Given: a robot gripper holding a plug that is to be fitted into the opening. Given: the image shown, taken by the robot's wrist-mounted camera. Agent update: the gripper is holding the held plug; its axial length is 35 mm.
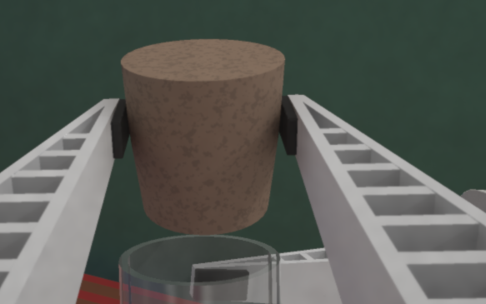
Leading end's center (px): [205, 202]
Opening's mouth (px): [199, 256]
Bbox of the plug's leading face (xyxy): [143, 175, 267, 234]
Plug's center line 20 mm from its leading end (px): [204, 122]
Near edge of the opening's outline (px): [199, 282]
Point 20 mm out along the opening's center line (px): [197, 173]
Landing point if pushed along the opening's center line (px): [207, 258]
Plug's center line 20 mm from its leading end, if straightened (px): [203, 117]
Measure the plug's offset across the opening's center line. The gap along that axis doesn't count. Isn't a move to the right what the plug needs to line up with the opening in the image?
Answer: No
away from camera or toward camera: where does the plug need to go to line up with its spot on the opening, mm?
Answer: away from camera, 2 mm
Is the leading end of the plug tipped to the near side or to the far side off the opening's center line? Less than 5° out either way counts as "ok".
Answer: Far side
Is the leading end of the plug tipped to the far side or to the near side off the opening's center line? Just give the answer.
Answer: Far side
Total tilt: 16°
